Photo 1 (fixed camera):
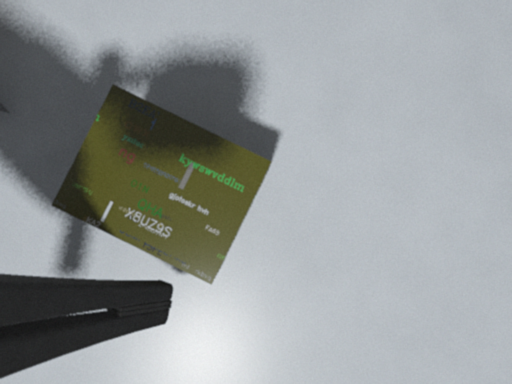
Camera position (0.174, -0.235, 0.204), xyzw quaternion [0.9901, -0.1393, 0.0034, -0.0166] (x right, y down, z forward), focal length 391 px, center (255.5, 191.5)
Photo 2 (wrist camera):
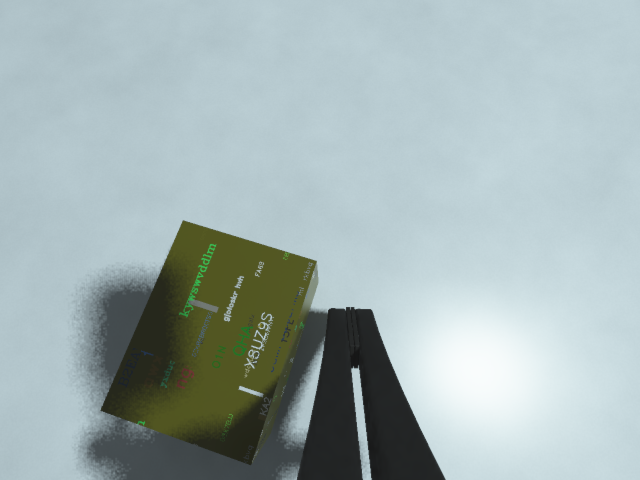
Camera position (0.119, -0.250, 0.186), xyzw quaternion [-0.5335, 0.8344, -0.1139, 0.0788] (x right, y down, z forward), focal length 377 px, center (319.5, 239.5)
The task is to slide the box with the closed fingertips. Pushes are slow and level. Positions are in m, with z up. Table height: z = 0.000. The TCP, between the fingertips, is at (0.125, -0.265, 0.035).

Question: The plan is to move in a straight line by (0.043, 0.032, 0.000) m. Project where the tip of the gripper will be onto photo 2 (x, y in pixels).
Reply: (234, 253)

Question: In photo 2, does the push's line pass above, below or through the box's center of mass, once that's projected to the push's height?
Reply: Above it

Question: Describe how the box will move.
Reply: It slides, and turns counterclockwise by about 45° (seen from above).

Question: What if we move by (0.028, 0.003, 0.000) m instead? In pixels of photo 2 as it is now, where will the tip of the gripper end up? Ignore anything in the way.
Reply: (314, 257)

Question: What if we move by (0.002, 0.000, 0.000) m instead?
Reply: (347, 311)

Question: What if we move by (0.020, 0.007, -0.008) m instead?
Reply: (312, 283)
